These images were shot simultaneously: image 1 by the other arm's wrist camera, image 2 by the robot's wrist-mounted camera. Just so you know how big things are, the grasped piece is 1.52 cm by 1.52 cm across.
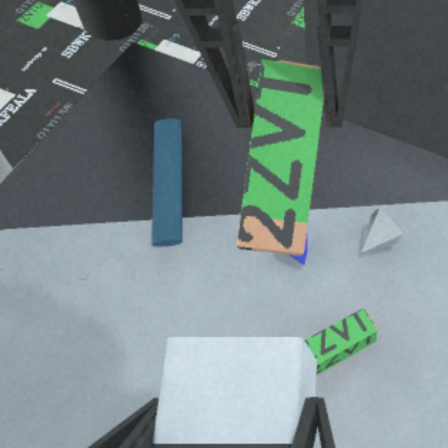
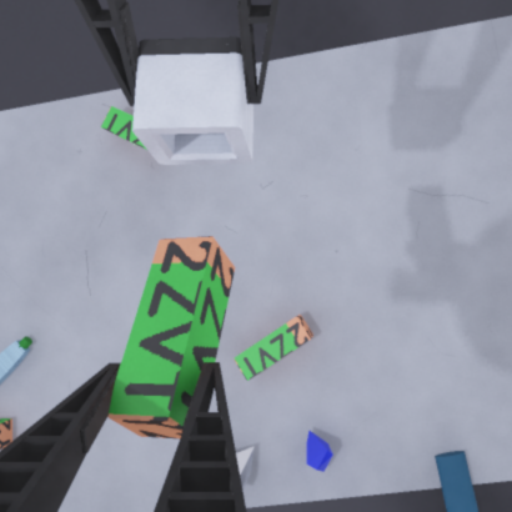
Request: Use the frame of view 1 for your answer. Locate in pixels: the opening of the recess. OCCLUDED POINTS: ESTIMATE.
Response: (248, 350)

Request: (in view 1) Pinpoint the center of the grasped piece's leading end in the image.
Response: (268, 251)

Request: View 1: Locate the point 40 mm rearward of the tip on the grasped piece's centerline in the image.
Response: (290, 88)

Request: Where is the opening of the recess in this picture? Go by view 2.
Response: (196, 147)

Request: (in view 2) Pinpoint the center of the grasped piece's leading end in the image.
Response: (198, 251)

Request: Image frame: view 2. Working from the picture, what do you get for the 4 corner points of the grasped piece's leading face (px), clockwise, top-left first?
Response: (163, 238), (212, 236), (232, 264), (186, 266)

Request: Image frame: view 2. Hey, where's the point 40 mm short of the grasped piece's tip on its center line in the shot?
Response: (158, 406)

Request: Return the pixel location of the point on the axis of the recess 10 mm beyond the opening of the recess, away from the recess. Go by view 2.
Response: (195, 184)

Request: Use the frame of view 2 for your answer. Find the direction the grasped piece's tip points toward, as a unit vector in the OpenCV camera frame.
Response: [0.12, -0.80, 0.58]

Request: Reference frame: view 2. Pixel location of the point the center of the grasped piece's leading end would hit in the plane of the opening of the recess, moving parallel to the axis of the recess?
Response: (202, 159)

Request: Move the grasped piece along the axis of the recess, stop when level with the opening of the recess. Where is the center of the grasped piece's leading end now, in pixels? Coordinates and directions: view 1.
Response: (259, 358)

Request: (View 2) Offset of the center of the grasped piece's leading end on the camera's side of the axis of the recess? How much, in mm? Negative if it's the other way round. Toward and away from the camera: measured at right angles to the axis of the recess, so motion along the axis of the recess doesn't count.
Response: -9.4

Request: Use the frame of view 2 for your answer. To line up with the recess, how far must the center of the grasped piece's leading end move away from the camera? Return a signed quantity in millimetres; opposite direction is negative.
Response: -9.4

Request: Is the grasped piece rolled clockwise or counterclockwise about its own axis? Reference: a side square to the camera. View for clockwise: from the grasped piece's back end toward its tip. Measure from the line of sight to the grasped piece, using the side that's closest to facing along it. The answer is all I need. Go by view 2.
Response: counterclockwise

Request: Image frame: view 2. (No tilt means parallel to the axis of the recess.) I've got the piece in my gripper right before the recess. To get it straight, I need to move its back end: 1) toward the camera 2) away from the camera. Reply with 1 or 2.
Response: 2

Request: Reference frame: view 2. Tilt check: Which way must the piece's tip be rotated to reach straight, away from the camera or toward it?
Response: The tip must be rotated 19° toward the camera.

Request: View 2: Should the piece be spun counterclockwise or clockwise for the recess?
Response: Clockwise

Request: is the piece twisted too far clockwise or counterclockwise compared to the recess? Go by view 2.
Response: counterclockwise

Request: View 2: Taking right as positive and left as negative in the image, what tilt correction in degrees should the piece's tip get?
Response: -11°

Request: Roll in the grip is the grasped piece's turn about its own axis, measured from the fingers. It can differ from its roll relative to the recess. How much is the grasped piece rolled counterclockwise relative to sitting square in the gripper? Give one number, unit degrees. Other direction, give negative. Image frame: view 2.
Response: 16
